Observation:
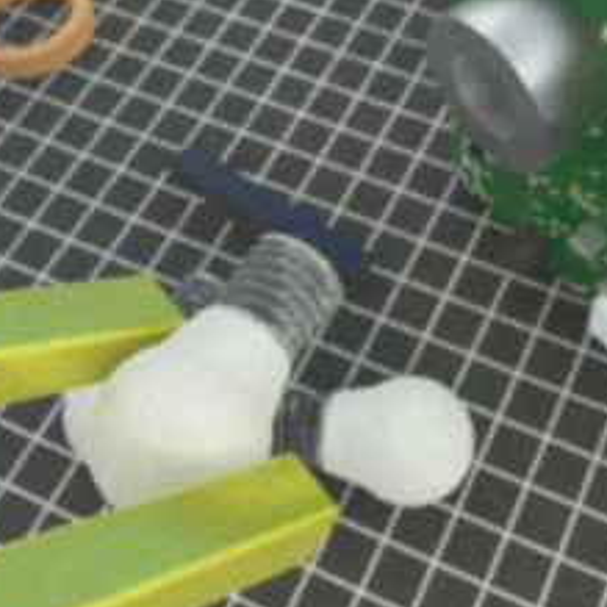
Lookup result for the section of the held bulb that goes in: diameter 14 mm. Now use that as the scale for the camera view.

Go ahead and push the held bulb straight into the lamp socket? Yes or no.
No. Swing the held bulb's rear end 17° up in the image and 17° away from the camera, pivoting on its leading end. Shift the held bulb 5 mm up in the image and 3 mm away from the camera. Then slide it straight in.
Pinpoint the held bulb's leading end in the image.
(299, 266)
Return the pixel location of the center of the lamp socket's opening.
(484, 97)
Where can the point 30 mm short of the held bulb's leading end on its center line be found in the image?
(174, 441)
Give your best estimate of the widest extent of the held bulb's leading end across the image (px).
96 px
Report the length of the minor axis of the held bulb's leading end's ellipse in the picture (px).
45 px
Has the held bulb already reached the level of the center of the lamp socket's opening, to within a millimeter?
no
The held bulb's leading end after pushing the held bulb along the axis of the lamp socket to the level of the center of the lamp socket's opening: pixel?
(507, 117)
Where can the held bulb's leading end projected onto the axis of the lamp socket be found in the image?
(276, 242)
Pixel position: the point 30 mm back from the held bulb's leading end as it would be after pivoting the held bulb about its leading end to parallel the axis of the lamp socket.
(114, 398)
